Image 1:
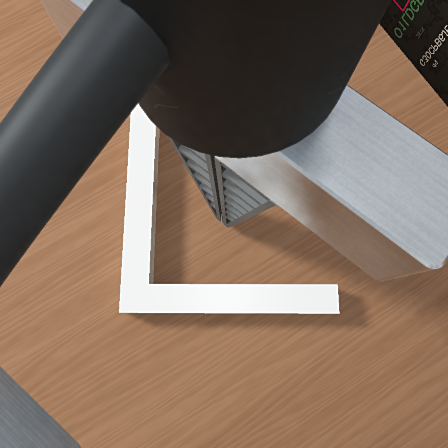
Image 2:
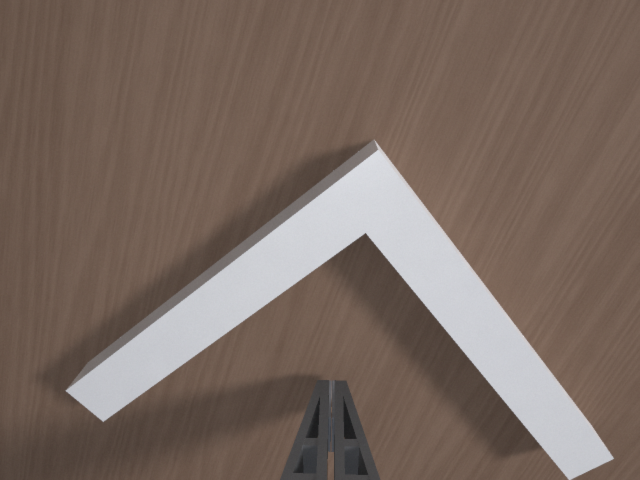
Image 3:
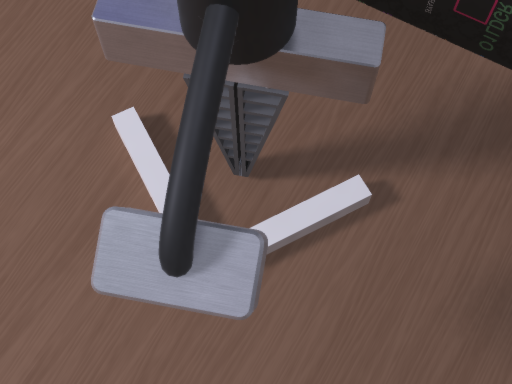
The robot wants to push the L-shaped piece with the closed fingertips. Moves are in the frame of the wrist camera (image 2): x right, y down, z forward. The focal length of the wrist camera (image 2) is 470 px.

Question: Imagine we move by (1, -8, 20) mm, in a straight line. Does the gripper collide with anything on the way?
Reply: Yes.

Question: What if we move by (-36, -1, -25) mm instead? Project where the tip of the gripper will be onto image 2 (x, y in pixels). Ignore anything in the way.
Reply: (209, 421)

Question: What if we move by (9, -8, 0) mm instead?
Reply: (357, 373)
